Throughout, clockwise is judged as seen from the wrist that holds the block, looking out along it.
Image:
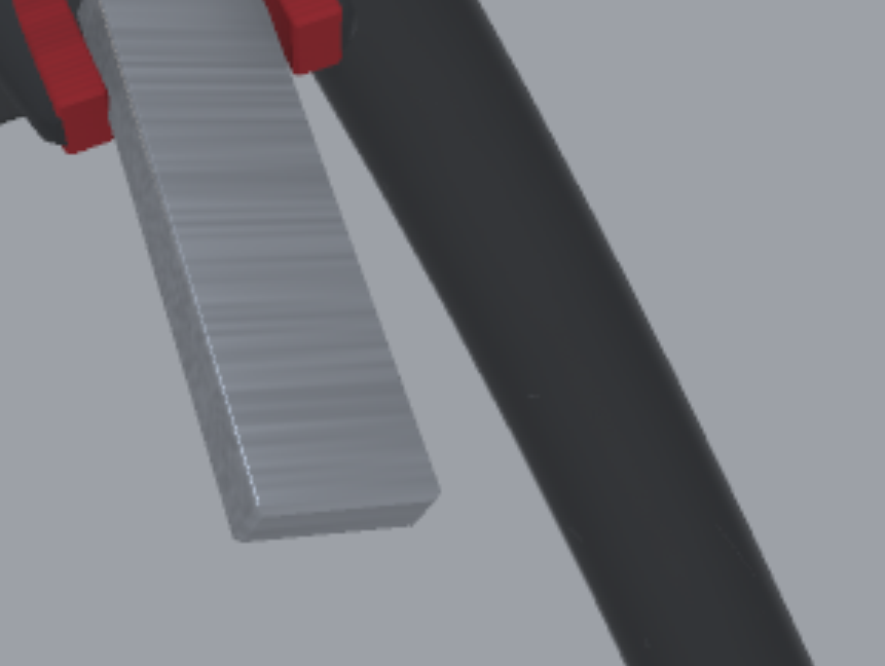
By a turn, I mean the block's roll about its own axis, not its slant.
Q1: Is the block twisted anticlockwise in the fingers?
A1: Yes
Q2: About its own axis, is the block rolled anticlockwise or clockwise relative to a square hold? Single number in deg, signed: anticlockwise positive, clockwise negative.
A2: 22
